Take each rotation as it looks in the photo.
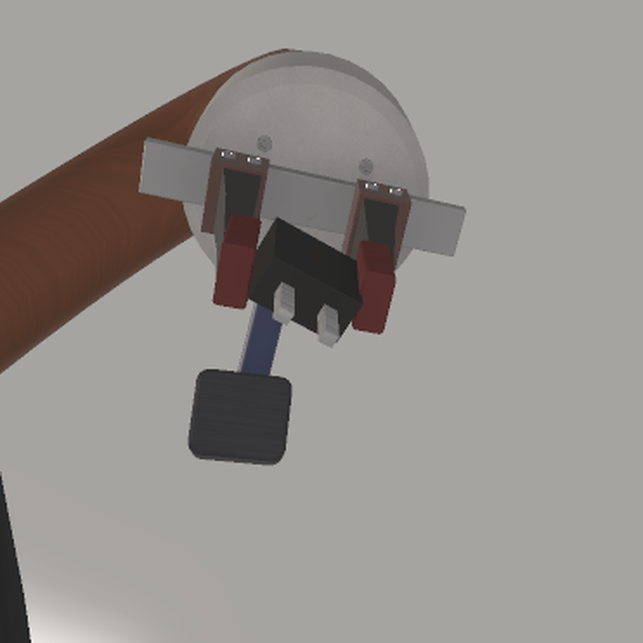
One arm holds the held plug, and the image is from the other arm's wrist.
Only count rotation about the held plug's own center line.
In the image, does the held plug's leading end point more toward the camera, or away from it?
Toward

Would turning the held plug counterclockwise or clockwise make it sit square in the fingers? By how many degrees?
Counterclockwise, 19°
